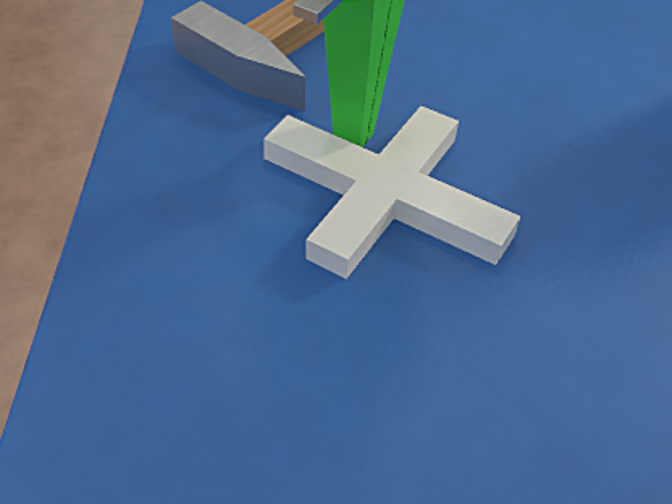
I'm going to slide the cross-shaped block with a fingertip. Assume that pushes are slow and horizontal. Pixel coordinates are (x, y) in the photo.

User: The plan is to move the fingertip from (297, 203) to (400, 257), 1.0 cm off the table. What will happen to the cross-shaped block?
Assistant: It slides, and turns counterclockwise by about 40° (seen from above).
